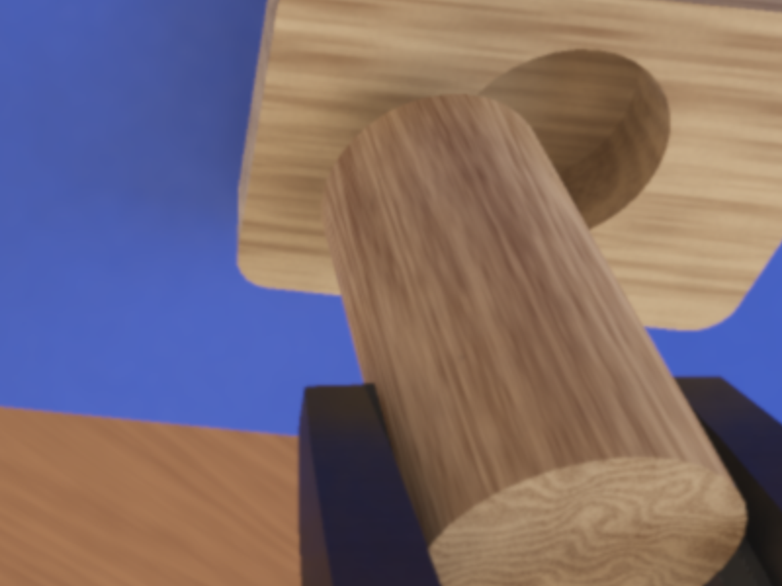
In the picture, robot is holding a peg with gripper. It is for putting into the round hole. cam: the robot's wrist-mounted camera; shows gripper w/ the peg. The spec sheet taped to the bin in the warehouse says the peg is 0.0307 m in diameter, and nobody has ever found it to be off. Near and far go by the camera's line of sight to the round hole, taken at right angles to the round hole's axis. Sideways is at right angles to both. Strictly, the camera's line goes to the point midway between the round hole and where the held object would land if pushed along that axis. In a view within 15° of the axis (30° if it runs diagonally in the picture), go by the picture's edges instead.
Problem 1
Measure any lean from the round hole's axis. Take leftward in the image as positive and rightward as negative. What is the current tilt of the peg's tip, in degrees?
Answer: 6°
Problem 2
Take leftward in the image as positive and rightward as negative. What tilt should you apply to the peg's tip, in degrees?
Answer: -6°
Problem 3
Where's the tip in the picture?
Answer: (430, 196)
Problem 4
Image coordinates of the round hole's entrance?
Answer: (552, 154)
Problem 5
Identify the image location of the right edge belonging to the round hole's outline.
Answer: (670, 112)
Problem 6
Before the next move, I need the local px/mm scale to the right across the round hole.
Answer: 7.8
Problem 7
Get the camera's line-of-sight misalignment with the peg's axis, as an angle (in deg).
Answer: 37°
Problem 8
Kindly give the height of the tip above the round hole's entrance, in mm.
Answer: 7 mm
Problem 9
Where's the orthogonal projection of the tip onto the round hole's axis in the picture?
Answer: (562, 182)
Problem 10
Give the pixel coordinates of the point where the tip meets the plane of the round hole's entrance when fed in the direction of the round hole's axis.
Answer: (424, 169)
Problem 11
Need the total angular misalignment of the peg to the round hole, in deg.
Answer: 6°
